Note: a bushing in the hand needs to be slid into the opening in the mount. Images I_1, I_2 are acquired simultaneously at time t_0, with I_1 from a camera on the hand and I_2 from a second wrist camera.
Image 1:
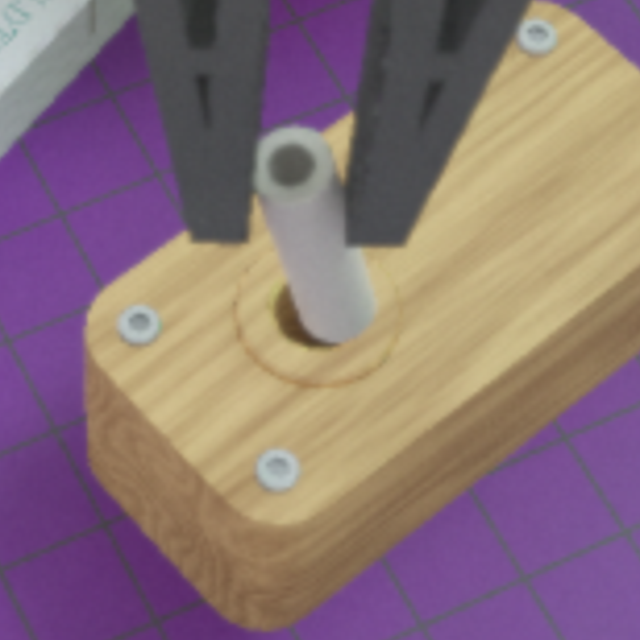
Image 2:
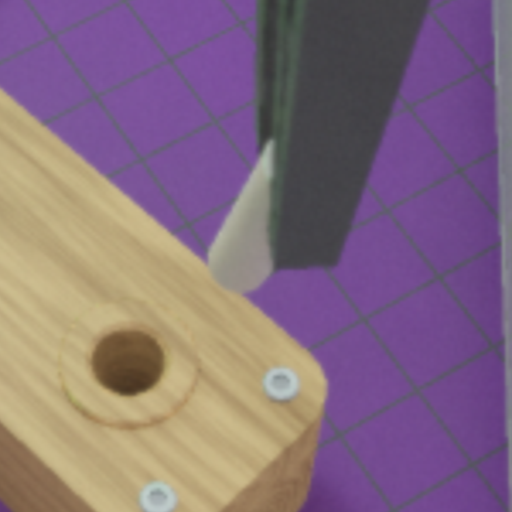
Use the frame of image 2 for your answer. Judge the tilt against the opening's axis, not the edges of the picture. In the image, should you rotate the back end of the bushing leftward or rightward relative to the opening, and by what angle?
Leftward, 9°
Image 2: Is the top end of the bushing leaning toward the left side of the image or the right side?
Right side
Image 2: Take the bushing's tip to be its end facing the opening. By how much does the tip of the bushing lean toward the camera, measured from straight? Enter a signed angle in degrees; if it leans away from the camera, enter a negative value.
-11°
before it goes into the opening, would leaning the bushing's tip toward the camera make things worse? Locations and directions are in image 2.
no
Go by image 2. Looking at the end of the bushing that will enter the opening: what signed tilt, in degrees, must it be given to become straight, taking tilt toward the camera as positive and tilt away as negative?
11°
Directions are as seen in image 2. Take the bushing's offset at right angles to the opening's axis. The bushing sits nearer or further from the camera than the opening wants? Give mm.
Further, 1 mm.
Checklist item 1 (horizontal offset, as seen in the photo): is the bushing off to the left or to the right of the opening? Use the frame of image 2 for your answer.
Right
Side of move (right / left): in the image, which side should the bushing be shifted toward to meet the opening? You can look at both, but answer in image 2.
Left
